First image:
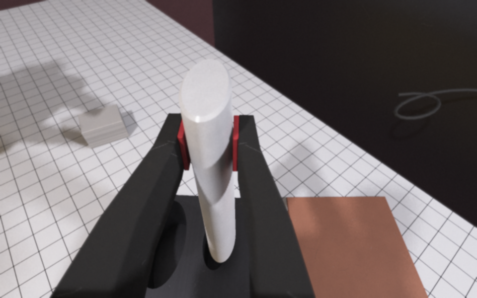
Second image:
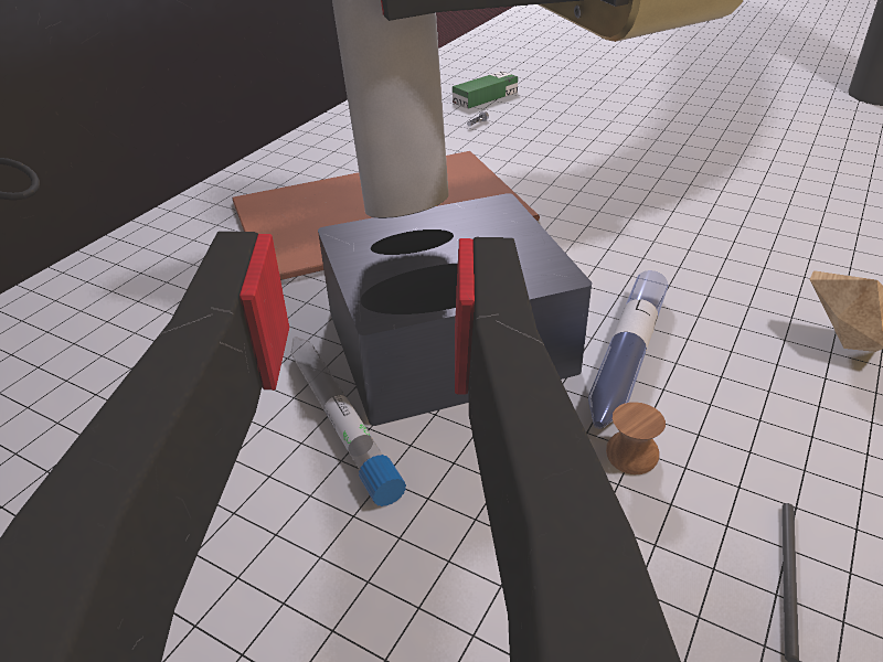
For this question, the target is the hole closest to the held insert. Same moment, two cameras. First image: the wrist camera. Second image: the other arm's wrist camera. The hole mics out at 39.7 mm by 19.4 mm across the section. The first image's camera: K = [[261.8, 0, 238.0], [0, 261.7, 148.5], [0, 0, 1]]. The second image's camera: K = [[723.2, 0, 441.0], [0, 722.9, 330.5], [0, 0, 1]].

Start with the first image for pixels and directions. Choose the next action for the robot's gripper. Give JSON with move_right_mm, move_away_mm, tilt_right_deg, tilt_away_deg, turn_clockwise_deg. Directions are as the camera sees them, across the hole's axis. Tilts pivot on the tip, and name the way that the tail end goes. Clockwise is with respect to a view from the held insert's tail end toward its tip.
{"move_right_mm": -5.3, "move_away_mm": 1.2, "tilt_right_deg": 1, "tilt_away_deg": -3, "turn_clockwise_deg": 2}
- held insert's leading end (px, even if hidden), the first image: (222,234)
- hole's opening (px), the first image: (215,242)
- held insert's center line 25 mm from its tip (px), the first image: (220,217)
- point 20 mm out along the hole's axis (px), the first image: (214,231)
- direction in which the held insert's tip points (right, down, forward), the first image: [0.00, 0.68, 0.73]
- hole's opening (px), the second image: (412,241)
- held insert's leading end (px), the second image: (407,205)
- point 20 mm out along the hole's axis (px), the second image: (410,202)
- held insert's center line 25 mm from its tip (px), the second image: (401,154)
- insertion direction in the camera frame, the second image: [0.03, 0.79, 0.61]
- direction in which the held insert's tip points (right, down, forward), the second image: [0.07, 0.77, 0.64]
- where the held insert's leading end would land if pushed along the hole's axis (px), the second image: (409,236)
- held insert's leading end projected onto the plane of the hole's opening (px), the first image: (222,243)
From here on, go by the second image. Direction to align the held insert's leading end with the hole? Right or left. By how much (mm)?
right, 1 mm
